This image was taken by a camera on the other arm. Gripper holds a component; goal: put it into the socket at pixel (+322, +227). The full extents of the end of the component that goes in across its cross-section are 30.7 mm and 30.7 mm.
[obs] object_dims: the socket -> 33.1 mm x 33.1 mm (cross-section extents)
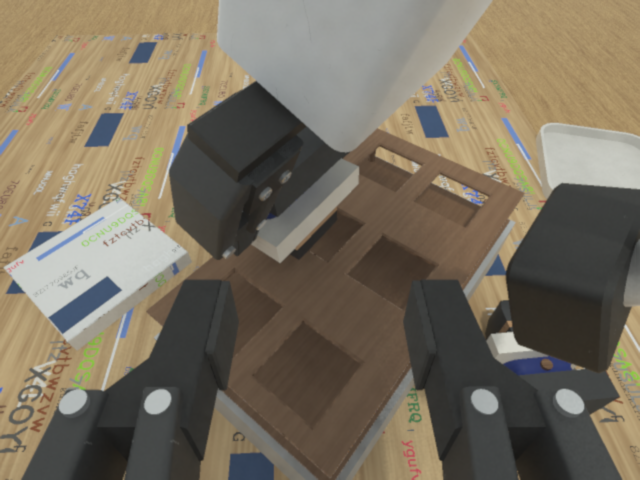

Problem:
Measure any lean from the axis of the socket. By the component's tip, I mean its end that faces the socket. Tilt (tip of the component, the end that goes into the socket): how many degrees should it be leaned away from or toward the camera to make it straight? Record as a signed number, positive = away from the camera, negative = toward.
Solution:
-1.8°
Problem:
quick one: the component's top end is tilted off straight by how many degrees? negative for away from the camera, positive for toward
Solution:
+1.8°
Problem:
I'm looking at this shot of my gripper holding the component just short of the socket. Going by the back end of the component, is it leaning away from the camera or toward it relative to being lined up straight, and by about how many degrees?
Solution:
Toward the camera, 1.8°
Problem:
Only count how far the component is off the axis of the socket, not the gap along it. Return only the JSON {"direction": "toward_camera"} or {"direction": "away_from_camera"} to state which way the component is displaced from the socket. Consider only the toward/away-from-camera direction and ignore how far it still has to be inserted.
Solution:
{"direction": "toward_camera"}
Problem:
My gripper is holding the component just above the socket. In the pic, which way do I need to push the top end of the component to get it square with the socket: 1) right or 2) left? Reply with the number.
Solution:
1
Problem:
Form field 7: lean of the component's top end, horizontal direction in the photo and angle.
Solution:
Left, 3.8°
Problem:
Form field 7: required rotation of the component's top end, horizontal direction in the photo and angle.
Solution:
Right, 3.8°
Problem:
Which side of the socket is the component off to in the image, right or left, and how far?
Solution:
Left, 13.7 mm
